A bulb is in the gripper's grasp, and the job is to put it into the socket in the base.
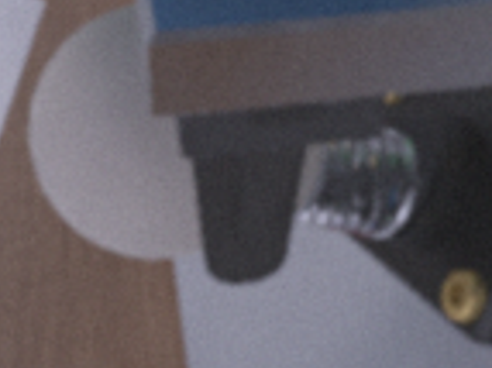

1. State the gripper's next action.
Swing the bulb's rear end 2 deg toward the top of the picture, pivoting on its leading end. Move the bulb 2.8 mm toward the top of the picture and 0.8 mm toward the viewer. Then push it straight in.
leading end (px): (387, 186)
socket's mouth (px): (399, 170)
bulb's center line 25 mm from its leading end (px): (242, 151)
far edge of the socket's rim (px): (370, 162)
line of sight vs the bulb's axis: 56 deg

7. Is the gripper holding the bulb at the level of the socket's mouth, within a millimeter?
yes
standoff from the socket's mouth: 0.6 mm
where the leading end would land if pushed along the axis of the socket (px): (391, 187)
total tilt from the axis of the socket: 3 deg
